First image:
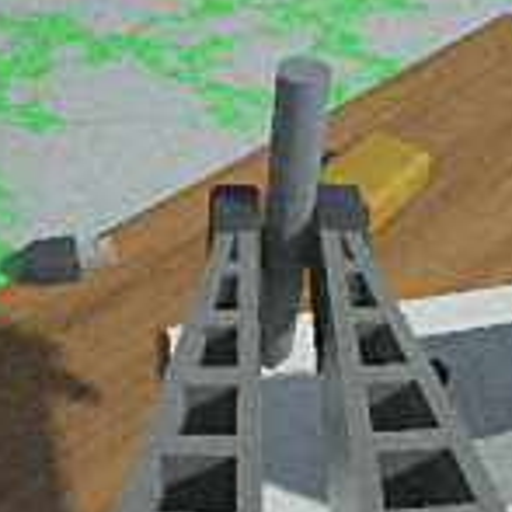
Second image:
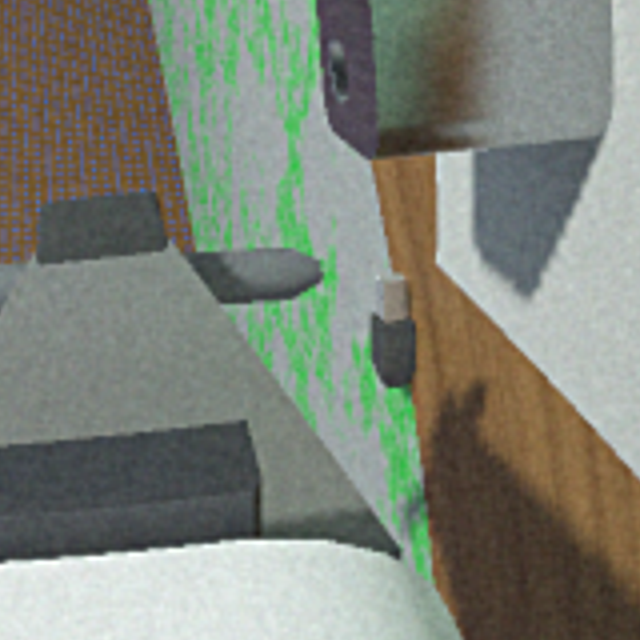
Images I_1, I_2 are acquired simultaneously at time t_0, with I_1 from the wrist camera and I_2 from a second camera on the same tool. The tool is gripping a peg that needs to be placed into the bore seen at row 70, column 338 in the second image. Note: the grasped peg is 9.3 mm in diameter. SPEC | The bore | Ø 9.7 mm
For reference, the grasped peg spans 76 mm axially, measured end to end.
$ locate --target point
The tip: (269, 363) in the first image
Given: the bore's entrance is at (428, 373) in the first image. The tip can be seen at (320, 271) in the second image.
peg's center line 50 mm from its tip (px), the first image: (290, 191)
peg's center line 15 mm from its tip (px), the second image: (236, 277)
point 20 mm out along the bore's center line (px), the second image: (214, 82)
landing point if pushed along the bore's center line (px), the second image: (337, 269)
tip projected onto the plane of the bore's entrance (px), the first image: (269, 371)
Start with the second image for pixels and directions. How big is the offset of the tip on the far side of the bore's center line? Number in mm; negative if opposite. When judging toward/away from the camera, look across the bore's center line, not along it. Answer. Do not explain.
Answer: 16.3
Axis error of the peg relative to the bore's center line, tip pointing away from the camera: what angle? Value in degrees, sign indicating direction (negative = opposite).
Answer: 1
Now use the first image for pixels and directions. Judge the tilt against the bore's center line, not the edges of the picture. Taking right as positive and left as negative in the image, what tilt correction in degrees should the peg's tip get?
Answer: 3°
